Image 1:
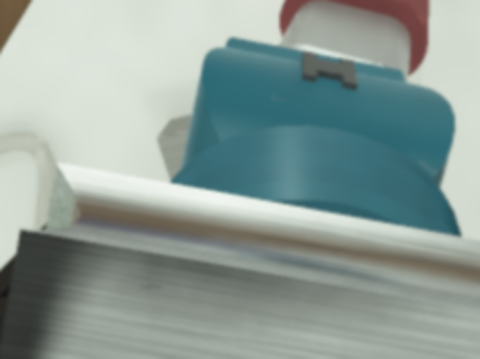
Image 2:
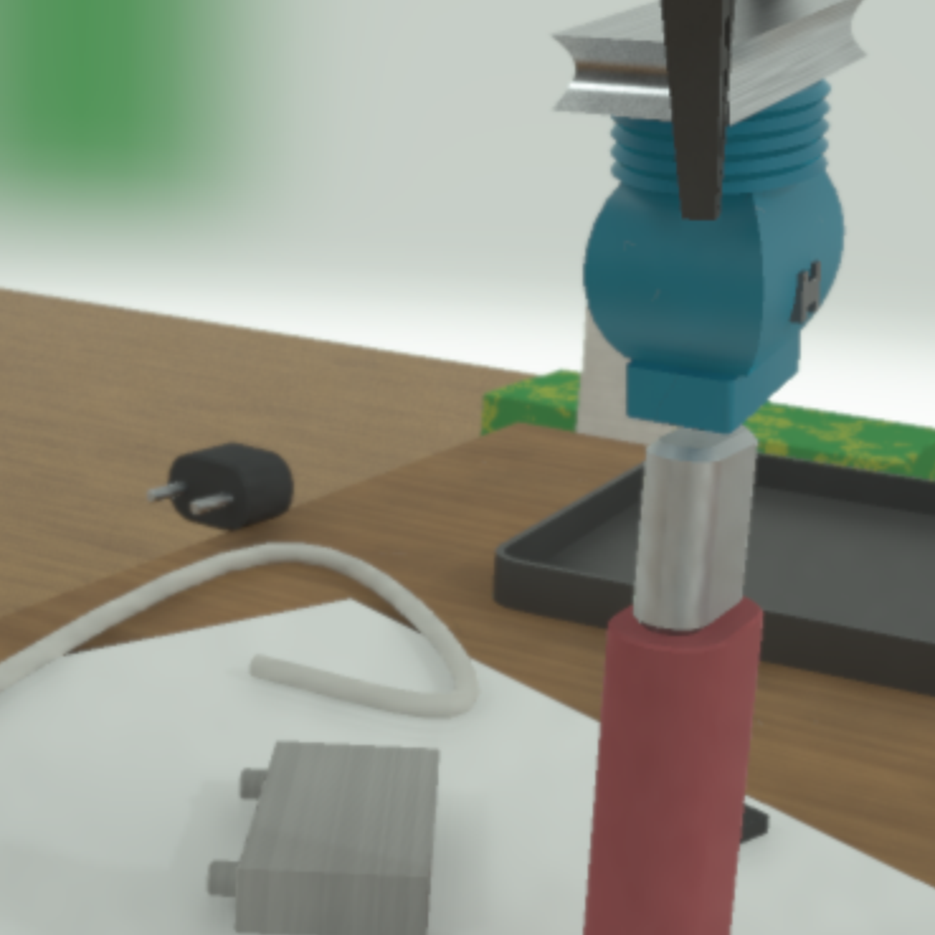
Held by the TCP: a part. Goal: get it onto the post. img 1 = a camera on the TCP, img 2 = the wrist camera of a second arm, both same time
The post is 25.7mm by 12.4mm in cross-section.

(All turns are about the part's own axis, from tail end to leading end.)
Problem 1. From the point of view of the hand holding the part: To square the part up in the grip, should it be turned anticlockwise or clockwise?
anticlockwise
